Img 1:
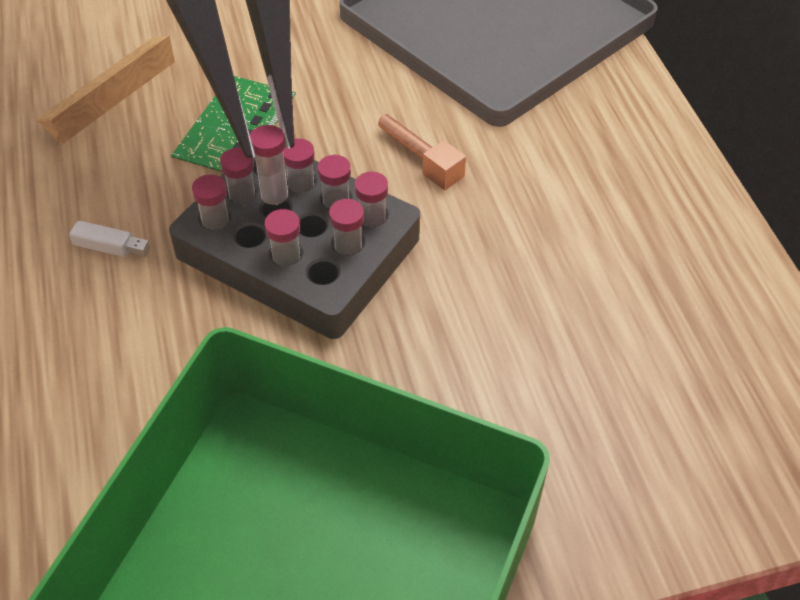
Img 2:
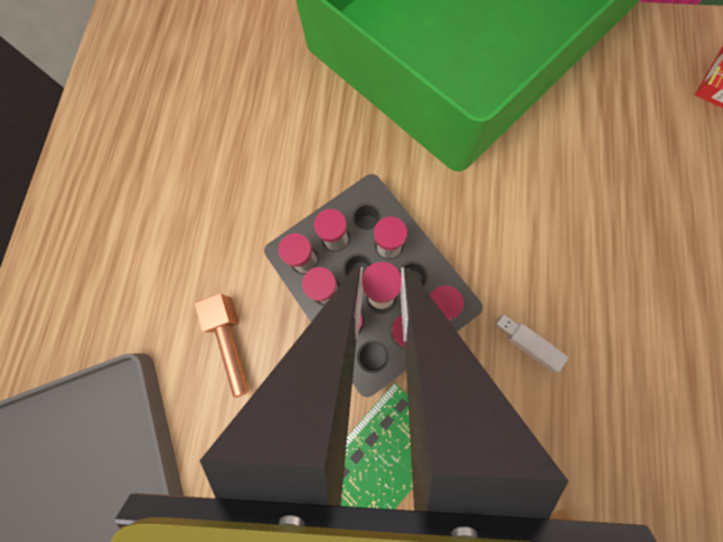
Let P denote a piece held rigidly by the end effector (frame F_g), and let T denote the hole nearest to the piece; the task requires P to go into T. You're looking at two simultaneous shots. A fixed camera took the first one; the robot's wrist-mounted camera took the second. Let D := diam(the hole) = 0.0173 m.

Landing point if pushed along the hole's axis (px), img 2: (381, 298)
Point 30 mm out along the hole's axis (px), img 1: (271, 171)
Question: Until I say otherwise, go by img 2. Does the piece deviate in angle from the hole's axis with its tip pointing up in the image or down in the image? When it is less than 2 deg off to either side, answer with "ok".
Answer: ok
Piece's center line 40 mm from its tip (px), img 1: (268, 146)
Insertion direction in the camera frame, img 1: [-0.01, 0.62, 0.79]
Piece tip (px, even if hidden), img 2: (381, 295)
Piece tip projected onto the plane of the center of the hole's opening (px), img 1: (276, 208)
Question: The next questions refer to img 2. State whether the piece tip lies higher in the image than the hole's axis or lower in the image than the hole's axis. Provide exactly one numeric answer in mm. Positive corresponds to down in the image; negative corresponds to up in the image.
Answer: -0.6
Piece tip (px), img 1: (274, 195)
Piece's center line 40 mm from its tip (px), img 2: (381, 284)
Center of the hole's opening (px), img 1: (276, 207)
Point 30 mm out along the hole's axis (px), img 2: (381, 291)
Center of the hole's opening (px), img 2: (381, 299)
